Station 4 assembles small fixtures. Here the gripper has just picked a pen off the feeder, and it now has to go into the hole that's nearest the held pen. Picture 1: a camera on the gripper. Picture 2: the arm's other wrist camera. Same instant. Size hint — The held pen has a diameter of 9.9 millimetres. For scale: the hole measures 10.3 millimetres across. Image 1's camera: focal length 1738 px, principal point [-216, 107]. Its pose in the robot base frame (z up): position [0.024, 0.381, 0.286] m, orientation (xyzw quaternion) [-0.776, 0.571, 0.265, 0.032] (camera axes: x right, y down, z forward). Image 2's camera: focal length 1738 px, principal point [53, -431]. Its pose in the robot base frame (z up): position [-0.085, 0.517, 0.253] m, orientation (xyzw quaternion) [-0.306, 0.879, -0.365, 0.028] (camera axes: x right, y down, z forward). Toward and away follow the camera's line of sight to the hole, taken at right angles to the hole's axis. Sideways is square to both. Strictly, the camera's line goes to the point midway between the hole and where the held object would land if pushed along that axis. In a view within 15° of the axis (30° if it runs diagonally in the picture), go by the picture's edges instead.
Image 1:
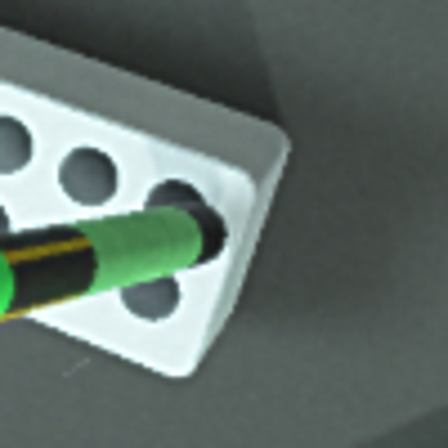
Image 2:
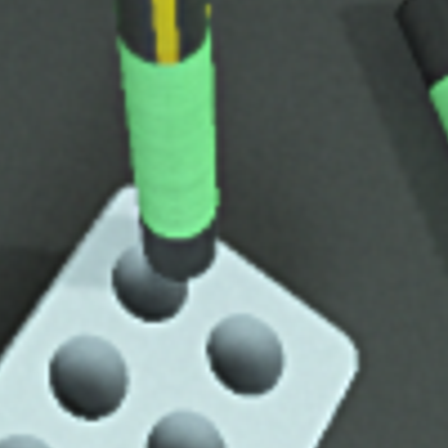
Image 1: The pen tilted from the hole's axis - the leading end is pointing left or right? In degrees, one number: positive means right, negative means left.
4

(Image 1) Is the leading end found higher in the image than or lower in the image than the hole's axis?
lower

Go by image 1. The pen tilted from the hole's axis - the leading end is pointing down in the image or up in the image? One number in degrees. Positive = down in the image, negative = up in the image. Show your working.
Leading end at [197, 233]
50 mm back along its center line: [86, 257]
If it were straight, that would be at [104, 353]
The difference has a component of 87.2 px up in the image
At about 7.09 px/mm, that's 87.2 / 7.09 = 12.3 mm
Its rear end leans asin(12.3 / 50) = 14° that way, so its leading end points down in the image
=> 14

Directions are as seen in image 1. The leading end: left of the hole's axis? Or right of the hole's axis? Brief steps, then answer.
Leading end at [197, 233], hole at [175, 210]
Gap along the axis ≈ 3.6 mm
Pushed straight in, it lands at [203, 226]
Its miss has a component of 28.6 px right
Scale that way ≈ 6.37 px/mm
Offset = 28.6 / 6.37 = 4.5 mm
=> right
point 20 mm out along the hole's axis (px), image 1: [141, 251]
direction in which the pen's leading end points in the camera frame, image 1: [0.50, 0.00, 0.87]
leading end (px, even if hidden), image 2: [180, 246]
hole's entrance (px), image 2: [150, 282]
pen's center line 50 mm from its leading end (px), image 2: [166, 66]
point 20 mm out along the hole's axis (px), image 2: [185, 224]
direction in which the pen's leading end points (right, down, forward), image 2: [0.08, 0.68, 0.73]
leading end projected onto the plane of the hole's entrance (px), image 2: [174, 257]

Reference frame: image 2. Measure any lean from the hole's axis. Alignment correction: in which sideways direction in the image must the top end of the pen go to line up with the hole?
Right

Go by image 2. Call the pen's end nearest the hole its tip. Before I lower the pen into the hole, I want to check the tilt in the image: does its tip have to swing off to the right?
No
